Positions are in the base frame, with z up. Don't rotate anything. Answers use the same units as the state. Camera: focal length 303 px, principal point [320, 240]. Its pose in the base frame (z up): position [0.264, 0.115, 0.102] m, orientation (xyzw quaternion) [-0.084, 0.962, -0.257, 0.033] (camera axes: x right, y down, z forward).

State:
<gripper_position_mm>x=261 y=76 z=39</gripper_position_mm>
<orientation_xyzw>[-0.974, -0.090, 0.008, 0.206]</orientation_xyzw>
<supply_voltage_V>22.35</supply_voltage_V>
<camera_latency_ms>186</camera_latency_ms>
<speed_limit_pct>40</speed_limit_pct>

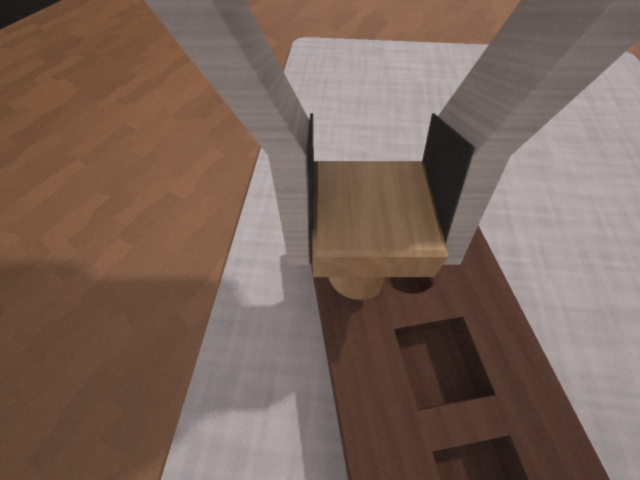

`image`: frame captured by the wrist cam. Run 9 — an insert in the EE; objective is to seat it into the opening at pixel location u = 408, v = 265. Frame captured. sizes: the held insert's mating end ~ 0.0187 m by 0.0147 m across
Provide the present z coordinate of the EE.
39

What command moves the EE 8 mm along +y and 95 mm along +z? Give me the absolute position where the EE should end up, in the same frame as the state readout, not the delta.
x=261 y=84 z=134
